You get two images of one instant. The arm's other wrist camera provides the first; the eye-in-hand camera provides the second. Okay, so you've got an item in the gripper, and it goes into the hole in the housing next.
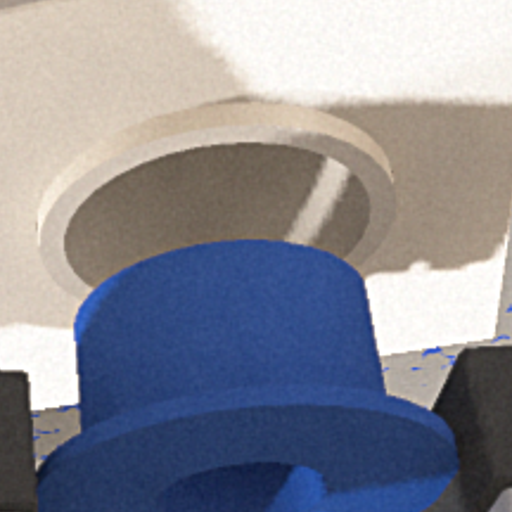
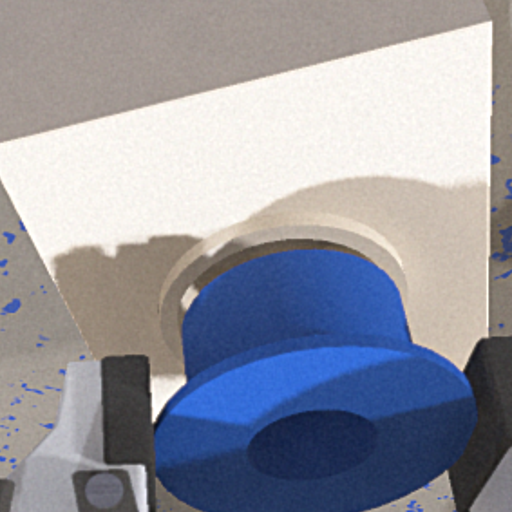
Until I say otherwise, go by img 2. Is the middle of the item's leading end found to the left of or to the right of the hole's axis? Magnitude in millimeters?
Right, 0.9 mm
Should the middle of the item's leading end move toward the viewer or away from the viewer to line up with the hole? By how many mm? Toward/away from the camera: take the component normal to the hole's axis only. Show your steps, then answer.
Img 2: leading end at x=291, y=326, hole at x=283, y=314
Img 1: leading end at x=219, y=319, hole at x=215, y=235
Let g be the gap along the axis, d the offset away from img 2's camera, and s the offset to the right in img 2
s ≈ 0.9 mm
In img 2 it looks 1.9 mm out along the axis: 0.77 g + 0.63 d = 1.9
In img 1 it looks 9.4 mm out along the axis: 0.85 g - 0.53 d + 0.01 s = 9.4
Solving: g = 7.3 mm, d = -6.0 mm
Final answer: Away, 6.0 mm
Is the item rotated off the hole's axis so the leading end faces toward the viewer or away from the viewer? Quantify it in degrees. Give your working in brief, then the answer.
If it were straight, the item would be seen about 51° from end-on
It's seen about 52° from end-on
Its rear end leans 52 - 51 = 1° away from the viewer, so its leading end points toward the viewer
Final answer: Toward, 1°
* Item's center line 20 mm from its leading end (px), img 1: x=240, y=485
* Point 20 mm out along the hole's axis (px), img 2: x=301, y=418
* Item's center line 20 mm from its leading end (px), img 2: x=311, y=439
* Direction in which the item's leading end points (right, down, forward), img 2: [-0.06, -0.81, 0.58]
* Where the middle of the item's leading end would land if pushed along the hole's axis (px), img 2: x=284, y=289
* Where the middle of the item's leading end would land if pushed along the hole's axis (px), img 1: x=212, y=263
